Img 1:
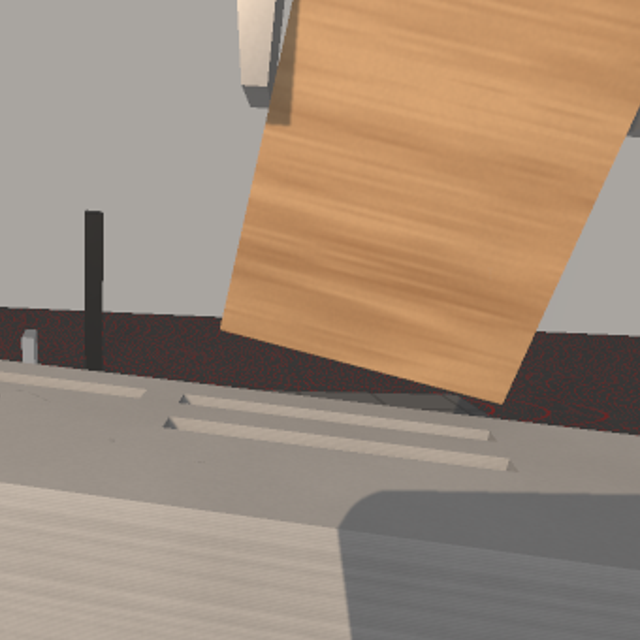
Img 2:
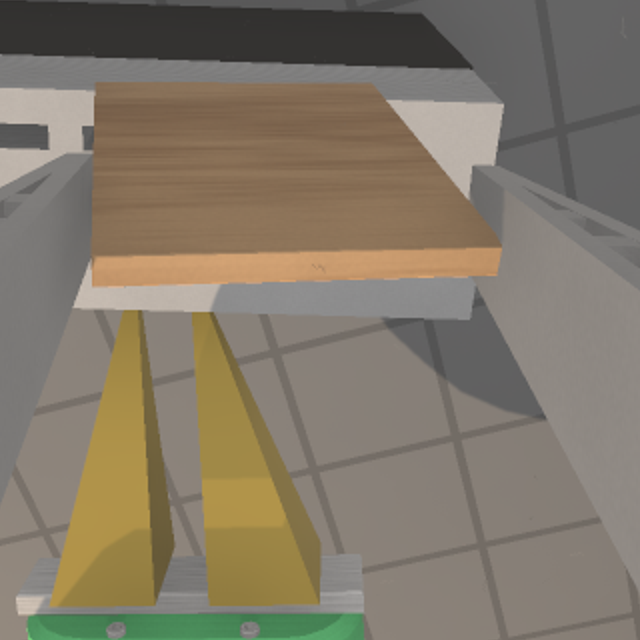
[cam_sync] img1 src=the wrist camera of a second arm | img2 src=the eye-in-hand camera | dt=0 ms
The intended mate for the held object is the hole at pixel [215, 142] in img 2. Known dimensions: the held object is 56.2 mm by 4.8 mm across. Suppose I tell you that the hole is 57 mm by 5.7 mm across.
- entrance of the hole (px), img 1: (333, 416)
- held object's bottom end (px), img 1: (358, 363)
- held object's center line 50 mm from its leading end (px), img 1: (455, 75)
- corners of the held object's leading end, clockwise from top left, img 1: (223, 324), (496, 396), (501, 405), (219, 330)
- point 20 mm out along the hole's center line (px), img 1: (351, 307)
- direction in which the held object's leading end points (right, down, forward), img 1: [-0.21, 0.86, 0.46]
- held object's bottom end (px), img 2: (236, 93)
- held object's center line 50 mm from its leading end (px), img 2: (281, 207)
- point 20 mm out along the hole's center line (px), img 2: (212, 176)
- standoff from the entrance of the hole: 7.2 mm
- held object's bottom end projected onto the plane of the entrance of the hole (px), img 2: (236, 84)
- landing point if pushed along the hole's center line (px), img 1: (353, 398)

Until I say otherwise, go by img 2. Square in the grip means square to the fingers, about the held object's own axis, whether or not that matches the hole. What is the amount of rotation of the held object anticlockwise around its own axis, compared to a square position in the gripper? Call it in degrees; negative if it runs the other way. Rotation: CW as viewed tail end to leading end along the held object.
-1

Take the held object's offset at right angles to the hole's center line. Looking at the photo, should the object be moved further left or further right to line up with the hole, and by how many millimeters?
Further left, 3.7 mm

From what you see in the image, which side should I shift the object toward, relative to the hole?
The left

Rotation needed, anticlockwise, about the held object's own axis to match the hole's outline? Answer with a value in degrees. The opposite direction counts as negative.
1

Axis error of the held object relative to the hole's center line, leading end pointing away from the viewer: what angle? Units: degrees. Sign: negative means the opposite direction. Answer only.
-3

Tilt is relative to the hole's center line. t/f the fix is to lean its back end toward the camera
true

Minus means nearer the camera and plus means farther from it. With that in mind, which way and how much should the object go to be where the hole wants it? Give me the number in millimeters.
+13.2 mm

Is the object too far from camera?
No
